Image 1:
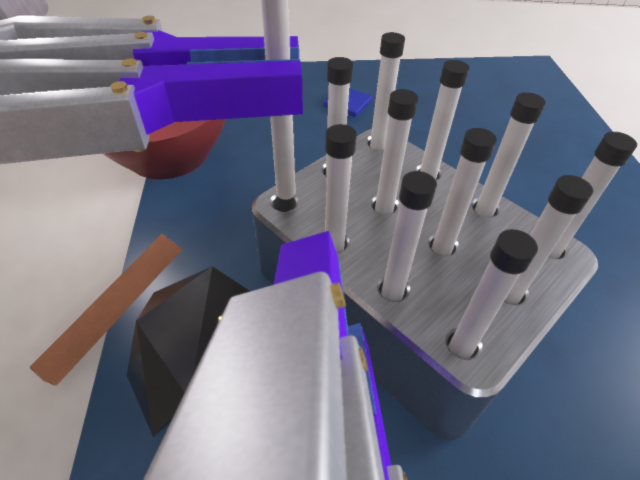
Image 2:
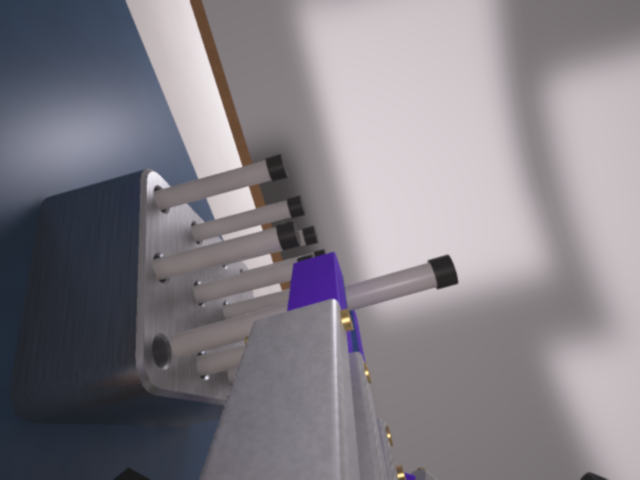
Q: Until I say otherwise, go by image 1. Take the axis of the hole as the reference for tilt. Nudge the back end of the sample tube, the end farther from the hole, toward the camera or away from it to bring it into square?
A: Toward the camera

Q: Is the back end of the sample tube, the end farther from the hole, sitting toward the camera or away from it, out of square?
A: Away from it

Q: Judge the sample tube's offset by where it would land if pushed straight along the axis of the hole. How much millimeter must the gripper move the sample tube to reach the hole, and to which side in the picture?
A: 1 mm to the left
